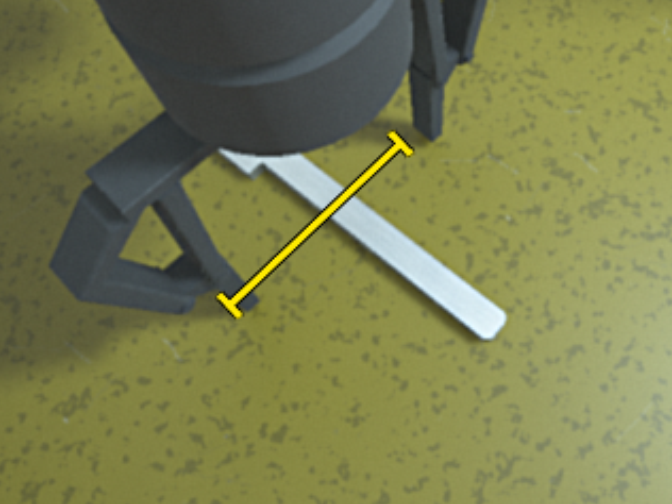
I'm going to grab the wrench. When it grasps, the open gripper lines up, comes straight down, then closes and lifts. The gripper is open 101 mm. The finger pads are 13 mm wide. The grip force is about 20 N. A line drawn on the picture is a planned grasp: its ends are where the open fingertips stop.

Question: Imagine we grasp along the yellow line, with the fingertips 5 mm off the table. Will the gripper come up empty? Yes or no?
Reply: No
